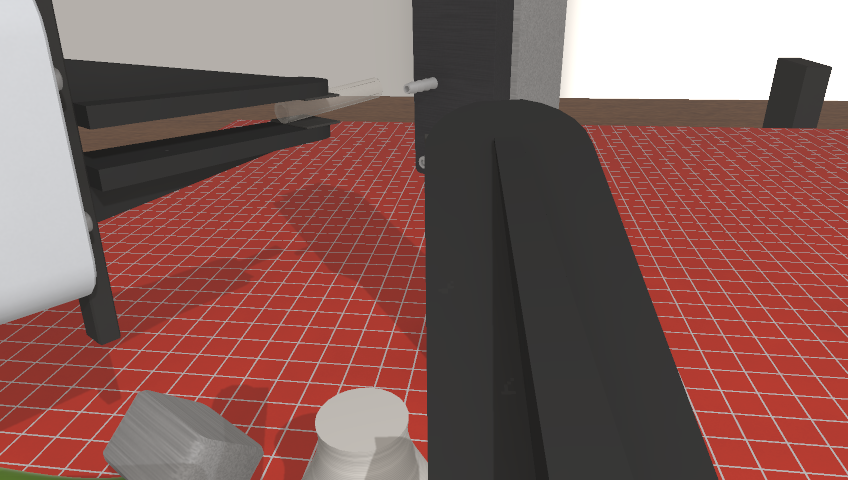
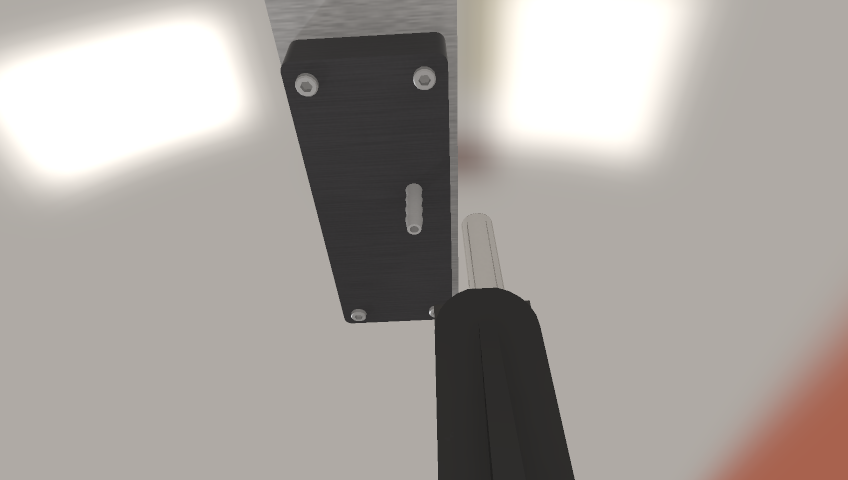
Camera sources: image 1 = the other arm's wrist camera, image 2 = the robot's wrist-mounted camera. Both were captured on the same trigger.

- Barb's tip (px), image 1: (406, 88)
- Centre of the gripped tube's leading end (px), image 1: (375, 87)
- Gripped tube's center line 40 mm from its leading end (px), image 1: (295, 108)
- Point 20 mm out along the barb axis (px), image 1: (369, 97)
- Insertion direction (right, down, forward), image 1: [0.63, -0.33, 0.71]
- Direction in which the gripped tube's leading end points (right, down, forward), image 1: [0.63, -0.36, 0.69]
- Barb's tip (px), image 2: (414, 229)
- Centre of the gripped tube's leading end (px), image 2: (476, 224)
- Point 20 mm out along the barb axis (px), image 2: (414, 289)
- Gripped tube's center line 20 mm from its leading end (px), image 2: (485, 282)
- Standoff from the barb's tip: 0.3 mm
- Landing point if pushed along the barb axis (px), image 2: (476, 223)
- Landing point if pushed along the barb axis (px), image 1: (376, 87)
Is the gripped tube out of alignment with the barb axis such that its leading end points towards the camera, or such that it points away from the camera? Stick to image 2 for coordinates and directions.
Away
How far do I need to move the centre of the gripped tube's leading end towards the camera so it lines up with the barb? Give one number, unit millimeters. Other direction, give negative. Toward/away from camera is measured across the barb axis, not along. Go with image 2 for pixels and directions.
-0.5
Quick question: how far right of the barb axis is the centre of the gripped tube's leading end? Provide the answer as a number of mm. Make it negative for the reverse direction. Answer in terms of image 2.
15.8
